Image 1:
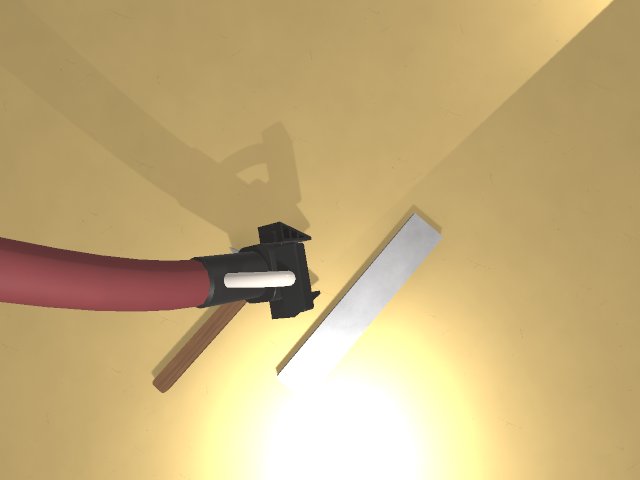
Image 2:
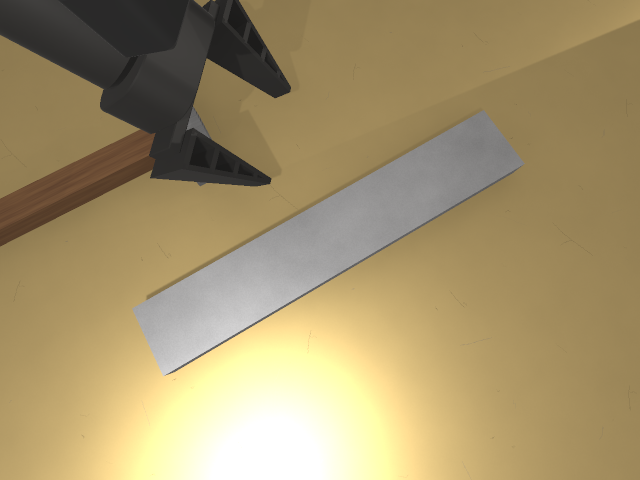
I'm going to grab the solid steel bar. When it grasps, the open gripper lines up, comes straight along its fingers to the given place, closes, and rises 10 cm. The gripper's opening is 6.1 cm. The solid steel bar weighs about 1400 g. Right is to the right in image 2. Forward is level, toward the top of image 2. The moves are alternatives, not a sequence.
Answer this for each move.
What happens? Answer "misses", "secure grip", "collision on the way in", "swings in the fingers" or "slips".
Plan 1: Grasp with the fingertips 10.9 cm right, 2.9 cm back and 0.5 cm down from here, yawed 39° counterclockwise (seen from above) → swings in the fingers
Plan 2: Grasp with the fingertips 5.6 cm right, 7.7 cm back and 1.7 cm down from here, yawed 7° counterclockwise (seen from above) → collision on the way in
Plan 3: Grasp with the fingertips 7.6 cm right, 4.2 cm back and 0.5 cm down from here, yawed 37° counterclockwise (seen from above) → swings in the fingers
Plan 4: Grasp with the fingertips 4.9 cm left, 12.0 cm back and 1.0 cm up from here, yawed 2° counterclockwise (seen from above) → misses
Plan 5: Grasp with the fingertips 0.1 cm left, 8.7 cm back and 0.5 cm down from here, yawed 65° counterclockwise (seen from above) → slips
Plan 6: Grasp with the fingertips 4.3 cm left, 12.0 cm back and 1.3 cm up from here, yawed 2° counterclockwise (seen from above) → misses
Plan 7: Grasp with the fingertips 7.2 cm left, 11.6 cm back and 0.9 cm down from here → slips
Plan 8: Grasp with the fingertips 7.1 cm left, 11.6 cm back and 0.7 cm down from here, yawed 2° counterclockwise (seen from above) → slips
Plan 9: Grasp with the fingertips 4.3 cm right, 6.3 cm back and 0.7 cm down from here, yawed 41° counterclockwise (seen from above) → secure grip
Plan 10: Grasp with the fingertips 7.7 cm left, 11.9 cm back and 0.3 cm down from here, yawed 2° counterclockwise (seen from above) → slips
